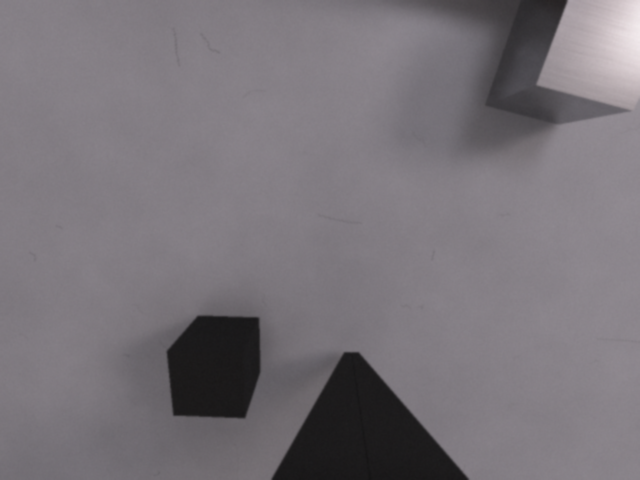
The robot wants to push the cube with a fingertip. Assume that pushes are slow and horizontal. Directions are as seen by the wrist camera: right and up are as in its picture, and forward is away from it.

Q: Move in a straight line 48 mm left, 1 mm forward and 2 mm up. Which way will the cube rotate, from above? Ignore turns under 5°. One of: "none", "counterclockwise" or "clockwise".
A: none

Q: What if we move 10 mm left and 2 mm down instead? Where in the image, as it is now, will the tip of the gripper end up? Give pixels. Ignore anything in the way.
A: [329, 361]
